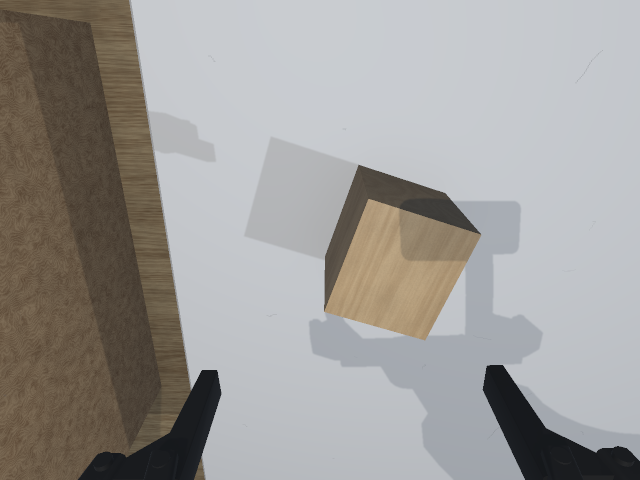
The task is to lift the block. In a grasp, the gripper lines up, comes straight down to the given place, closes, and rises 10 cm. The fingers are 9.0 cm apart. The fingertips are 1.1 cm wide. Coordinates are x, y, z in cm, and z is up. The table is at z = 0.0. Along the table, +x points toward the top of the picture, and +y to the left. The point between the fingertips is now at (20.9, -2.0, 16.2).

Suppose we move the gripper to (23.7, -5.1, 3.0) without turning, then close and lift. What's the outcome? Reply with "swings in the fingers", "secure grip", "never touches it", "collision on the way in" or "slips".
slips
